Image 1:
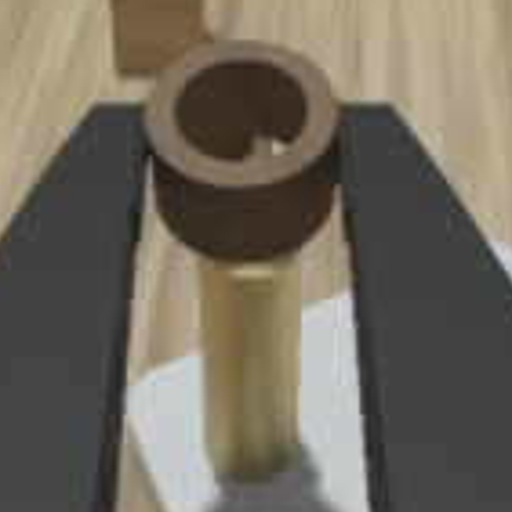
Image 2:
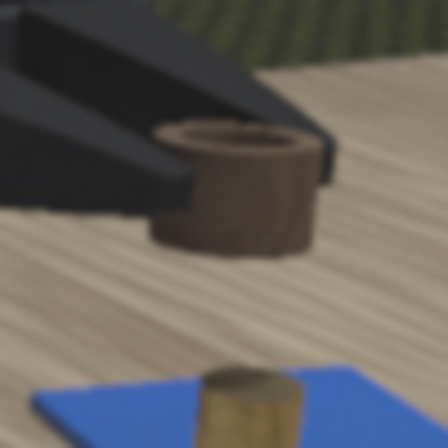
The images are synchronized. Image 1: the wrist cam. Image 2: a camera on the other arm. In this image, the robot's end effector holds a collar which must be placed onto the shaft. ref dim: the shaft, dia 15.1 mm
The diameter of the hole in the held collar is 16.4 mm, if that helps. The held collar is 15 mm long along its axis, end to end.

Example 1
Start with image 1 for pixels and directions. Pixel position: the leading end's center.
[245, 186]
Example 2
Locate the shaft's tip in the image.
[250, 233]
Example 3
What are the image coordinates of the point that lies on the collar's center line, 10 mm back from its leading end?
[242, 133]
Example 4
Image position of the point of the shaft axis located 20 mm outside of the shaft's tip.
[251, 130]
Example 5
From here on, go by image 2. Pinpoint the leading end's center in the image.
[229, 242]
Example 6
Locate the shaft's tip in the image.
[252, 384]
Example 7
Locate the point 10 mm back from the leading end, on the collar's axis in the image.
[235, 170]
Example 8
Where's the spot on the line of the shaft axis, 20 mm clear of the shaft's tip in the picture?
[268, 246]
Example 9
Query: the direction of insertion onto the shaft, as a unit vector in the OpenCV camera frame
[-0.06, 0.90, 0.44]
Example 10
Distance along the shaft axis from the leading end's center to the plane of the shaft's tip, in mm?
18 mm
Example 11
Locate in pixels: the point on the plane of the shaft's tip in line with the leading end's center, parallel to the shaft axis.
[215, 366]
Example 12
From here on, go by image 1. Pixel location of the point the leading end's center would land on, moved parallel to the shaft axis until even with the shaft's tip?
[245, 281]
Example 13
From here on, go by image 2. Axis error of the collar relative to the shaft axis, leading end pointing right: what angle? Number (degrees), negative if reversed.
1
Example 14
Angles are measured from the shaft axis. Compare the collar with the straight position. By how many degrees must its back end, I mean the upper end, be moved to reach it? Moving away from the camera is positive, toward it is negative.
-4°
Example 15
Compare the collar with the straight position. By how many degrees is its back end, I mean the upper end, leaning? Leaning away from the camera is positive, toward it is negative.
+4°
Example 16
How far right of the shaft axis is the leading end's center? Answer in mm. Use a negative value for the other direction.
-5
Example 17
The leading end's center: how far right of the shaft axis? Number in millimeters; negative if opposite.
-5
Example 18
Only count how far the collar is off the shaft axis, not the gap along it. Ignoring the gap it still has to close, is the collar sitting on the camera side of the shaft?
No
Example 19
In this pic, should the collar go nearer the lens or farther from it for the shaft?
Nearer
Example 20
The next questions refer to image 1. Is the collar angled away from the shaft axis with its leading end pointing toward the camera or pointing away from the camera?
away
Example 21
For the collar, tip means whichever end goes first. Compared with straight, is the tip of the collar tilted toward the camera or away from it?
The tip is tilted 4° away from the camera.
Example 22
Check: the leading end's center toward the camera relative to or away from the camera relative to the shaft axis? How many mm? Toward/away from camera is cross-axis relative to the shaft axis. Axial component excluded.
8 mm toward
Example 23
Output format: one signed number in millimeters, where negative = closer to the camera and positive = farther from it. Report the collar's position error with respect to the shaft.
-8
